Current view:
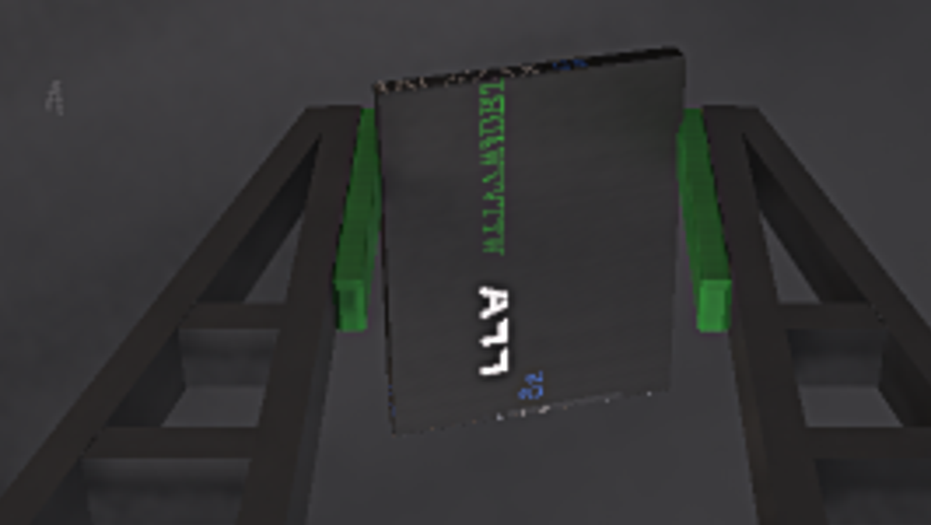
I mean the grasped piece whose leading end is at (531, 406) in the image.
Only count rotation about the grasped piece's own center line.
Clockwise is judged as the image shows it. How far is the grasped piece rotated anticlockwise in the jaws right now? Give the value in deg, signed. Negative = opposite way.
15.4
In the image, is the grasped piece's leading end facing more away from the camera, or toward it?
Away
